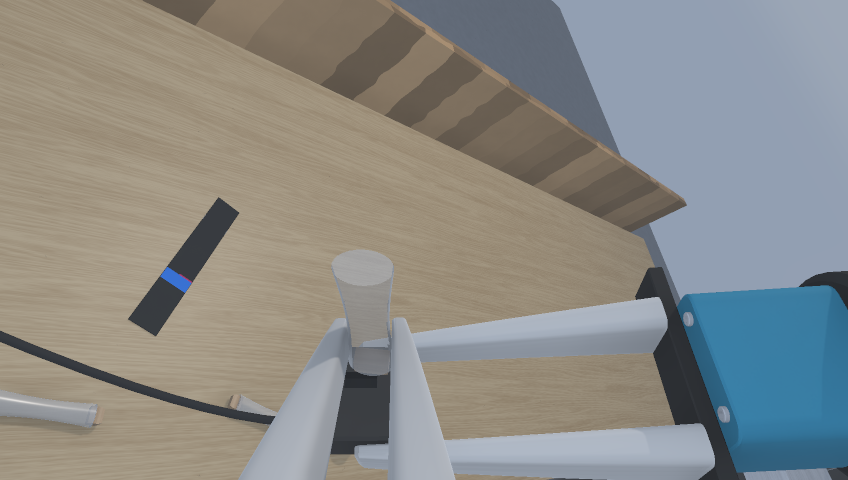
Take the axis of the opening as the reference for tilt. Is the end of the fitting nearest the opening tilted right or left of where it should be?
right

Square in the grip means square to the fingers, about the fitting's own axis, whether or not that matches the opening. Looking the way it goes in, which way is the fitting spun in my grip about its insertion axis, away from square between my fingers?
Clockwise

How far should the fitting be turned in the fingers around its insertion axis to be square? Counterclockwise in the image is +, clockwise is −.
7°

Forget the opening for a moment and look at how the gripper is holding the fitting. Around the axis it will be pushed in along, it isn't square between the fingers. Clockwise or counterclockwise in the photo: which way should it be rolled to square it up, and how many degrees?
counterclockwise, 7 degrees

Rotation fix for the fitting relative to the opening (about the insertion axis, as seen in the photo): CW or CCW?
CCW

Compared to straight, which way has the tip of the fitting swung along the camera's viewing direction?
Away from the camera

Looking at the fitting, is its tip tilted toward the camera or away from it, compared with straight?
away

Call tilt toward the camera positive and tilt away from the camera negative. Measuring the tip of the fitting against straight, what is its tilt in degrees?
-2°

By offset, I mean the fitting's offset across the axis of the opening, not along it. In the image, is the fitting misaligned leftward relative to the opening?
No
